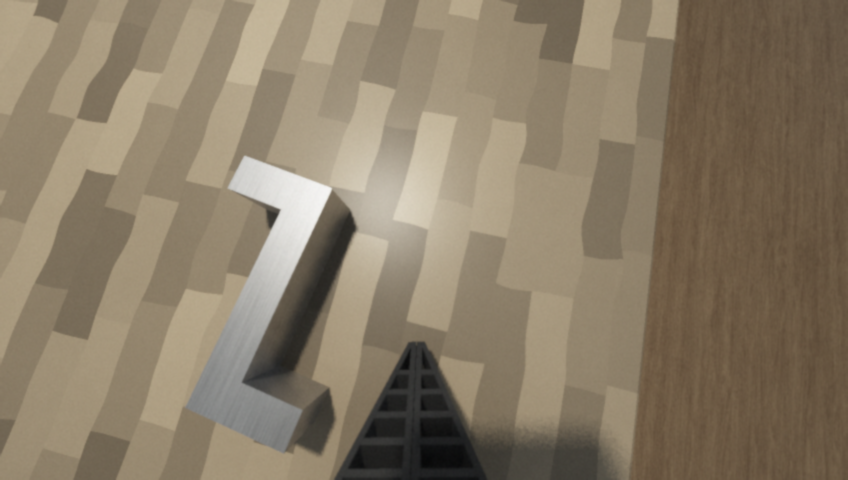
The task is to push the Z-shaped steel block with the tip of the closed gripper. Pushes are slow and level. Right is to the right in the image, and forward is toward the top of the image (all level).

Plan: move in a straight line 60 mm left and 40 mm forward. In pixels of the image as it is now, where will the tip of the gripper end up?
(276, 250)

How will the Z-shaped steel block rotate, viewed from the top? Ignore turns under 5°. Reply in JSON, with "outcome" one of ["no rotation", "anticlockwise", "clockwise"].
{"outcome": "anticlockwise"}

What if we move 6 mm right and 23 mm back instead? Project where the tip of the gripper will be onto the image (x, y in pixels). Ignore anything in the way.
(433, 412)

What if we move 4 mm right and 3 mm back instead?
(427, 357)

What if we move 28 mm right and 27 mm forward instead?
(486, 281)

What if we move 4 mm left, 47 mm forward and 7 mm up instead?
(407, 230)

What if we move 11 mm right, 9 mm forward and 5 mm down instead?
(443, 325)
